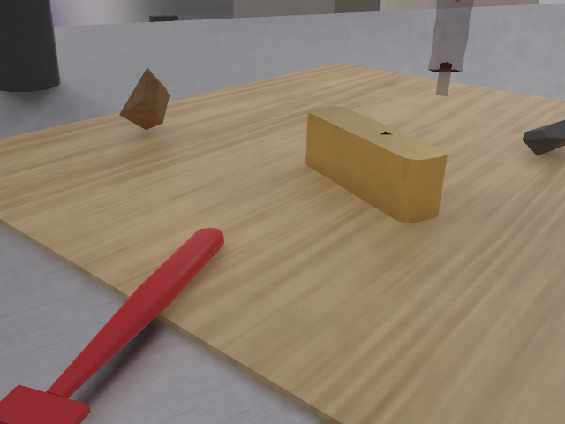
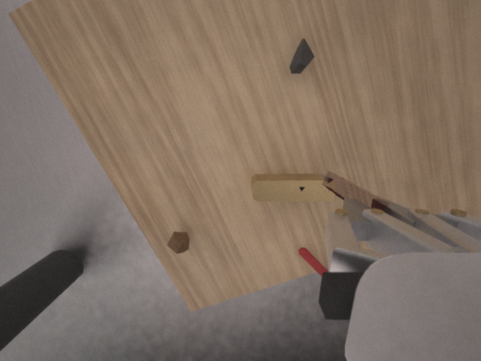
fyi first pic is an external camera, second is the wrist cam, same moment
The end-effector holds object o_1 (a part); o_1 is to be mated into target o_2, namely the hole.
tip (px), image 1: x=441, y=95
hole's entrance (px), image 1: x=386, y=133
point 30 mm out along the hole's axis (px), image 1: x=394, y=59
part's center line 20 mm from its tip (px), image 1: x=449, y=42
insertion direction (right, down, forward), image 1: [-0.03, 0.91, 0.42]
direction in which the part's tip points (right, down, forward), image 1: [-0.02, 0.91, 0.42]
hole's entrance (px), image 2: x=301, y=188
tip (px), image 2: x=323, y=176
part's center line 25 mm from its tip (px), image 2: x=338, y=185
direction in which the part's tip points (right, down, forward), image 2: [0.02, -0.27, 0.96]
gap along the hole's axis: 16.9 mm
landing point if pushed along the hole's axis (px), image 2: x=316, y=171
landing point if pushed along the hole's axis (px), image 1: x=436, y=136
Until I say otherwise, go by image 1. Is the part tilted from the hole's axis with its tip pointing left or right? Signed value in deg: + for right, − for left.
0
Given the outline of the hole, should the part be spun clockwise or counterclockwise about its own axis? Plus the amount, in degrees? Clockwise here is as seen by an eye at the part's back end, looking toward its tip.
Can't tell exactly from this view: somewhere between 2° counterclockwise and 42° counterclockwise. A closer look or another angle would help.
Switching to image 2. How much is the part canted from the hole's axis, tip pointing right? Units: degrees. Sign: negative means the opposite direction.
0
